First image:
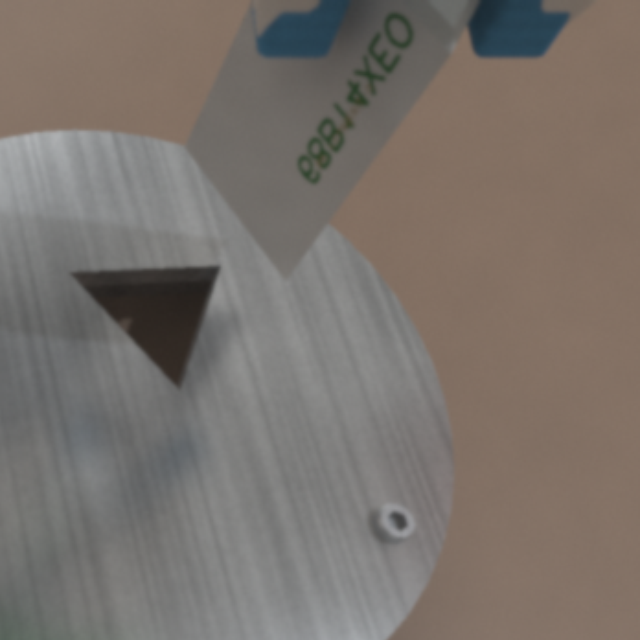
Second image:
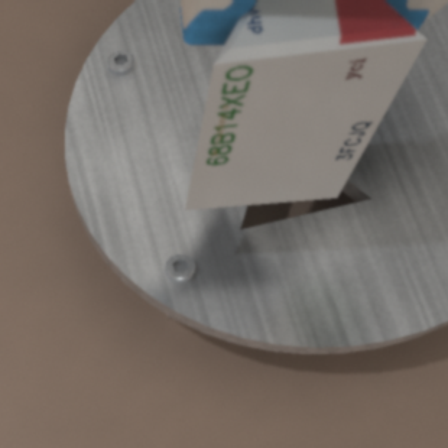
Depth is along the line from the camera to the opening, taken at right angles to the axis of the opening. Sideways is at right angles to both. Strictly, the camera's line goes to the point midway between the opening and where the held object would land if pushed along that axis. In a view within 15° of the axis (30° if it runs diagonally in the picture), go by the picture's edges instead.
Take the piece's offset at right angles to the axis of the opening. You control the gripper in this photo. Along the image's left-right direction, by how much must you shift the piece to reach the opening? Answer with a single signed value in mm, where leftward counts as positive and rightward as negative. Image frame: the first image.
+6 mm

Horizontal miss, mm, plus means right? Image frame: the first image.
6 mm

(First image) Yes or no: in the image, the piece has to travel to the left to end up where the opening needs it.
Yes

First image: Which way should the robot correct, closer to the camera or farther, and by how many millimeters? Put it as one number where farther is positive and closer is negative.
-12 mm

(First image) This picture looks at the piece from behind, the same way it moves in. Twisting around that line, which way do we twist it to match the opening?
Counterclockwise.
